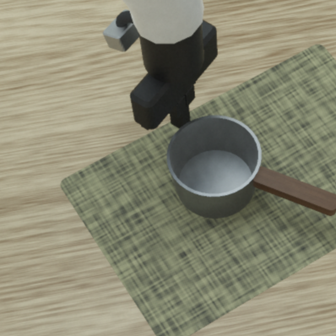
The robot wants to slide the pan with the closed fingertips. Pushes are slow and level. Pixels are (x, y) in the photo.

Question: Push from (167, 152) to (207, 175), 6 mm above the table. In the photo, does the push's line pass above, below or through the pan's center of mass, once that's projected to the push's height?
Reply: Through it

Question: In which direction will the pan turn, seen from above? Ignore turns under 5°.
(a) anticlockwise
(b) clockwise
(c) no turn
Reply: c
